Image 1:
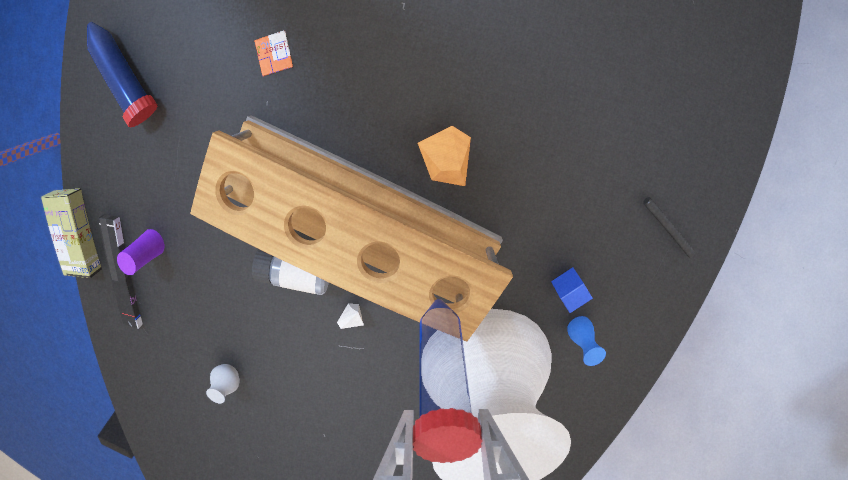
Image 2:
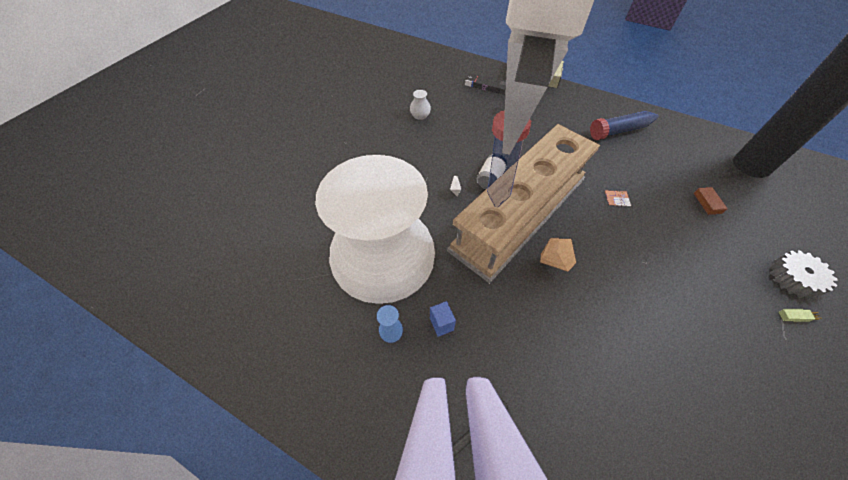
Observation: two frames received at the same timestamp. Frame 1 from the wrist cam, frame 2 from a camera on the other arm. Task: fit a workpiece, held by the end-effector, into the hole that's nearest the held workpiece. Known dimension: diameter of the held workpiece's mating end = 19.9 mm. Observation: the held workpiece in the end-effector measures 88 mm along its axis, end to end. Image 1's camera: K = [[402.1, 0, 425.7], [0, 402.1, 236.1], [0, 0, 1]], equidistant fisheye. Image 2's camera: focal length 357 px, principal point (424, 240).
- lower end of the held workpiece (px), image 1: (438, 302)
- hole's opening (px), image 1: (451, 295)
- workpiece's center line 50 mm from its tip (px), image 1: (443, 371)
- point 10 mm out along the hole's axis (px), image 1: (452, 305)
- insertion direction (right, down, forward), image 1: [0.00, -0.40, 0.92]
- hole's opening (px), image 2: (492, 218)
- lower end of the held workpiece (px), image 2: (496, 205)
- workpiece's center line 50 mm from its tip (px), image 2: (504, 163)
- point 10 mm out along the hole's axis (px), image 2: (494, 211)
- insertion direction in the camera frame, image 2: [0.00, 0.55, 0.83]
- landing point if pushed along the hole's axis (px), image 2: (494, 212)
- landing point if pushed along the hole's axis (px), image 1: (438, 293)
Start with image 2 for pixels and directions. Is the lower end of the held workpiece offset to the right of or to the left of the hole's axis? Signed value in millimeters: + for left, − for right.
-1
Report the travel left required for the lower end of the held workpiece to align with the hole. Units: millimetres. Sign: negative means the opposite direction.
1
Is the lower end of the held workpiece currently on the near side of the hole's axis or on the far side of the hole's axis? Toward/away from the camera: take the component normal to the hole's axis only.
far side
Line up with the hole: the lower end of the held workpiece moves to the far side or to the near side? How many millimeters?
near side, 7 mm
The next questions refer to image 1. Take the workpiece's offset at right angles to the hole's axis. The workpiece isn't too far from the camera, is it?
No, it isn't.
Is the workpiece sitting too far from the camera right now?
No
